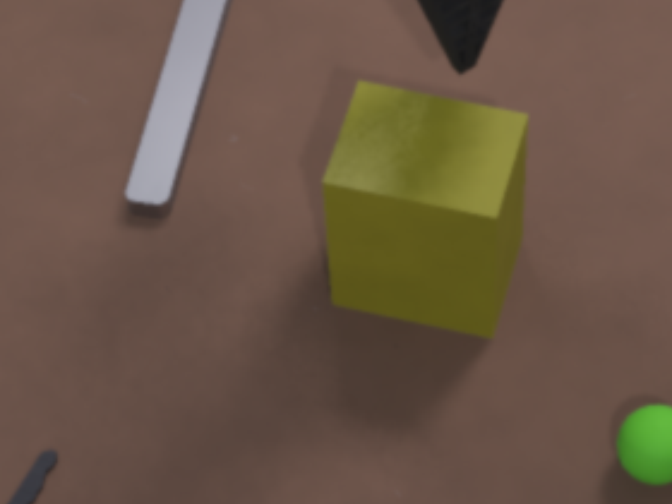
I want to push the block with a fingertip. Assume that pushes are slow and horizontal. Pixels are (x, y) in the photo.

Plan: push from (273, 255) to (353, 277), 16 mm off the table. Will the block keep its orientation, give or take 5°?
No
